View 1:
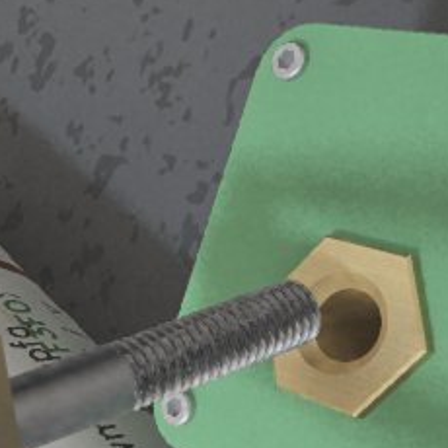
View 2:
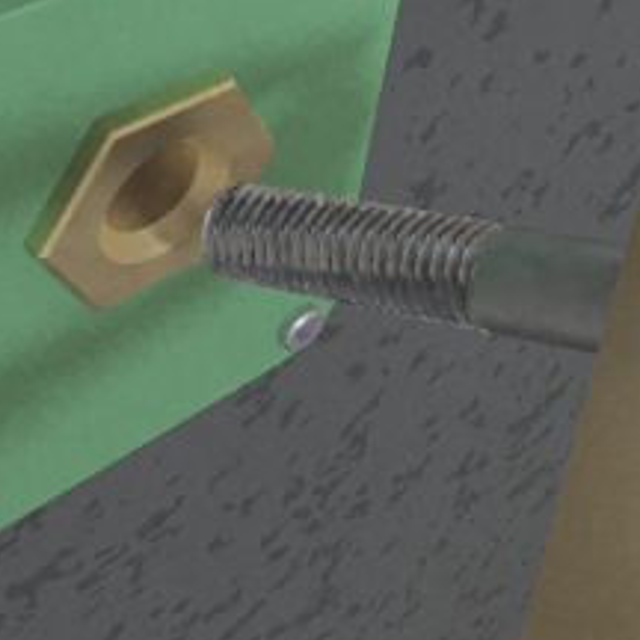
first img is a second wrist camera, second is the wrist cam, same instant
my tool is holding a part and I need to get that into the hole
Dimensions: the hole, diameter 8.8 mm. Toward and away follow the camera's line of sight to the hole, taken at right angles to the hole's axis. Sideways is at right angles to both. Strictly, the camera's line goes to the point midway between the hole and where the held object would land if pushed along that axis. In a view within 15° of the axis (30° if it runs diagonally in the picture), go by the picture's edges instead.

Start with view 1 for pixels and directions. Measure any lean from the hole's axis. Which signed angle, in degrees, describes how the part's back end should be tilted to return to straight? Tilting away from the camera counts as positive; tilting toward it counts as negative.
-10°

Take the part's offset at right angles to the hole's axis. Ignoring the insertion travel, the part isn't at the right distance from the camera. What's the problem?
It's too far from the camera.

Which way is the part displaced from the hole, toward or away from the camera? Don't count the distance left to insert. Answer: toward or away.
away

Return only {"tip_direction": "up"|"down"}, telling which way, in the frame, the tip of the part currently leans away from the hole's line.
{"tip_direction": "up"}

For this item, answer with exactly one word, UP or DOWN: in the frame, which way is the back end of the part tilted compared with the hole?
DOWN

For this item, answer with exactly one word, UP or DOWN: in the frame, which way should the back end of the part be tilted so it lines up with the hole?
UP
